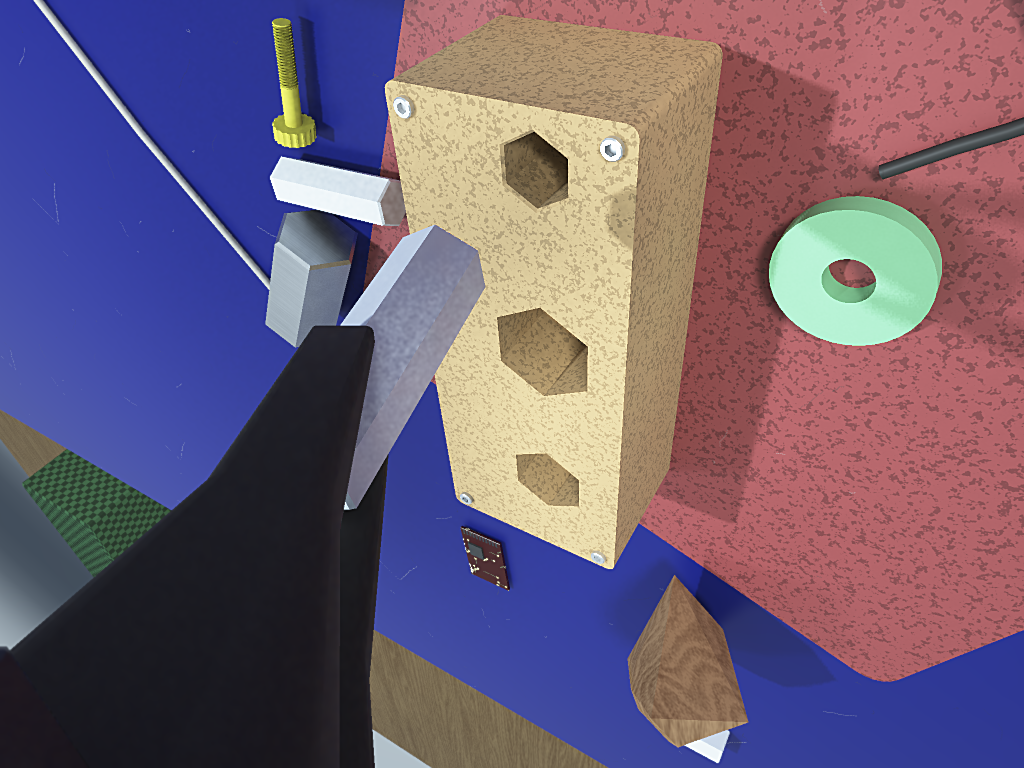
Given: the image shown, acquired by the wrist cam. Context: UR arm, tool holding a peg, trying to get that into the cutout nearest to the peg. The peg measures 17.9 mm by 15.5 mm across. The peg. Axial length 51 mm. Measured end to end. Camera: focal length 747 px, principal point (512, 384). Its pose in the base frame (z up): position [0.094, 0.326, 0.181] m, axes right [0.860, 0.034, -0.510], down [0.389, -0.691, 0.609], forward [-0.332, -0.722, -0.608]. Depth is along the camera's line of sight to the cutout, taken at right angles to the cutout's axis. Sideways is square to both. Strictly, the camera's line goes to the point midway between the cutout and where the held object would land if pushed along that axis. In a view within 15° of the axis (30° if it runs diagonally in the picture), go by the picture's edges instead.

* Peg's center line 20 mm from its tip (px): (397, 334)
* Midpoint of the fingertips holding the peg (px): (353, 391)
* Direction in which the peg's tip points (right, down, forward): [0.37, -0.74, 0.55]
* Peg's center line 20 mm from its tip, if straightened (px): (380, 318)
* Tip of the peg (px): (446, 259)
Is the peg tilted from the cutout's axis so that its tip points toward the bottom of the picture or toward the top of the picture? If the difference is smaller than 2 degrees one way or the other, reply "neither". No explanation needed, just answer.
Up
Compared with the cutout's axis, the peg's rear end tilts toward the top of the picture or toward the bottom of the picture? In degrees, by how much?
11 degrees down
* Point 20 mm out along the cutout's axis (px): (487, 215)
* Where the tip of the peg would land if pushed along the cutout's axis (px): (545, 169)
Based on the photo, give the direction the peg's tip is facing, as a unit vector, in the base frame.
[-0.15, 0.13, -0.98]
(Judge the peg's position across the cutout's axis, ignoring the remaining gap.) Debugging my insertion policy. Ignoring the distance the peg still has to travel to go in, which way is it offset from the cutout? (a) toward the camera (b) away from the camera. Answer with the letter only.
a
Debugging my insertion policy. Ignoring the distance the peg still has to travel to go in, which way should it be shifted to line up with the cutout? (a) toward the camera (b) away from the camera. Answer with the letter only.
b
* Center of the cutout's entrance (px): (534, 172)
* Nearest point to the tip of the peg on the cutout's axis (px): (434, 262)
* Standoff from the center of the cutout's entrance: 39.1 mm
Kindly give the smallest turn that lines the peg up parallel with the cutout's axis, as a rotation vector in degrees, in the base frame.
[-7, -9, 0]
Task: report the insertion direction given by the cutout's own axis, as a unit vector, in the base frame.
[0.00, 0.00, -1.00]
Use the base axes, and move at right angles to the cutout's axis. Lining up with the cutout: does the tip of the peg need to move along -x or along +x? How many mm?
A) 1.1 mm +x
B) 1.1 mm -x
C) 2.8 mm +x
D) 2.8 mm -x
D
